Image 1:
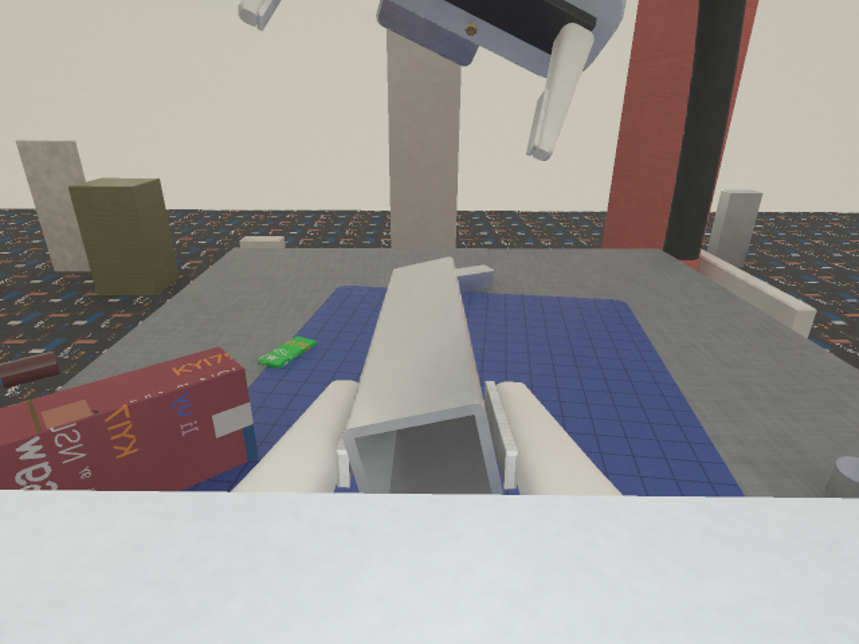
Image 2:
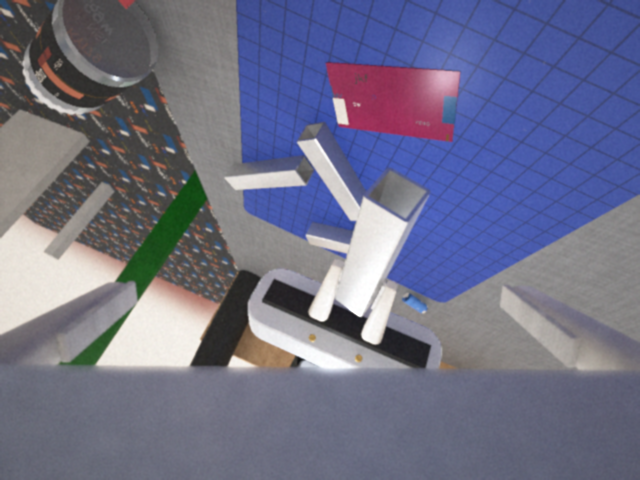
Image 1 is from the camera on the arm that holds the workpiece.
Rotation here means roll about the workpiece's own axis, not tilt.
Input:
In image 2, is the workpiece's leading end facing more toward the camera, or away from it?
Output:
toward

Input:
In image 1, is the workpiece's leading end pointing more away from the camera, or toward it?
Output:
away

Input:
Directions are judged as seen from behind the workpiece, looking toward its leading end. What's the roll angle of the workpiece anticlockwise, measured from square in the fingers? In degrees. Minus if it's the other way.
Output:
+13
